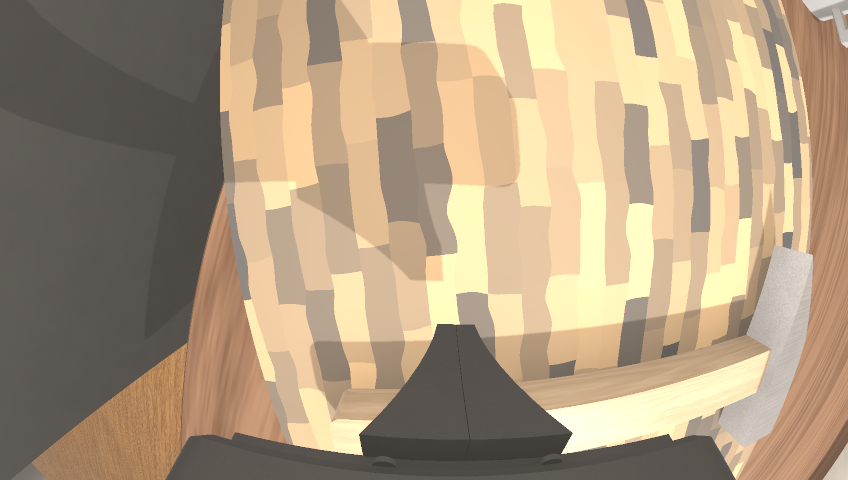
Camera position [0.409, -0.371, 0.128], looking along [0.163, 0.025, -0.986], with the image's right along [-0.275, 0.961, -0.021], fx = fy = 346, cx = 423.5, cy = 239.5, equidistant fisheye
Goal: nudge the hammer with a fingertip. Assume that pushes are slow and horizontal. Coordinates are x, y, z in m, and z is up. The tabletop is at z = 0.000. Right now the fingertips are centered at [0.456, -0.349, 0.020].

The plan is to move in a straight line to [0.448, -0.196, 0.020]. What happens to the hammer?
It slides, and turns counterclockwise by about 15° (seen from above).

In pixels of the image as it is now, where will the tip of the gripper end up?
[735, 370]
